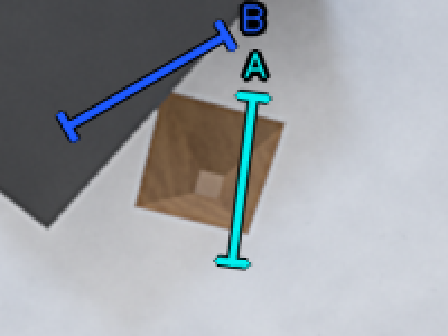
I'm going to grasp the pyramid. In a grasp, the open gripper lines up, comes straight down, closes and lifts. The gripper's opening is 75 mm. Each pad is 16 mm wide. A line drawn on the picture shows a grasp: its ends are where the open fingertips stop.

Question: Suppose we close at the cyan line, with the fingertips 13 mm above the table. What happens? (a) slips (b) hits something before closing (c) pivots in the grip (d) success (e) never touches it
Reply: a
